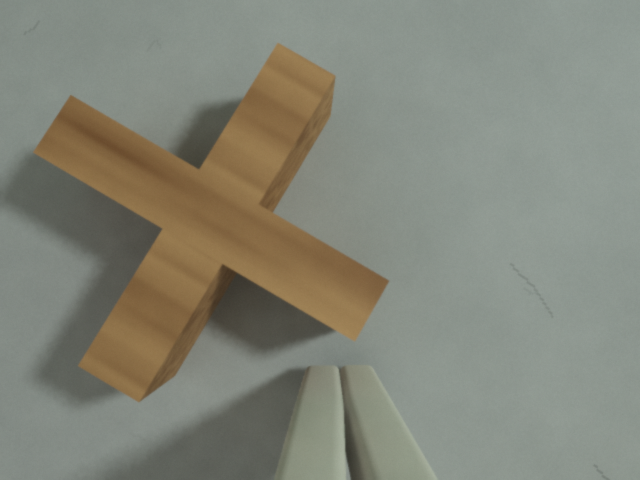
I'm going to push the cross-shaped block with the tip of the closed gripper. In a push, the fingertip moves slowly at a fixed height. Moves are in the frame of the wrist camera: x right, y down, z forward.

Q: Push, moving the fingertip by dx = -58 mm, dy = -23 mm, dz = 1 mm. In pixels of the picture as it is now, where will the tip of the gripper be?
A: (109, 300)

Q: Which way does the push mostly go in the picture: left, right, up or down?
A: left

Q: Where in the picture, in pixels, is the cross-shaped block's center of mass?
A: (222, 223)

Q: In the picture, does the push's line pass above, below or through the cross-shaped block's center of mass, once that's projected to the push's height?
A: Below it

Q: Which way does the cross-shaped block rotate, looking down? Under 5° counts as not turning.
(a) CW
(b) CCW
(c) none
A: a
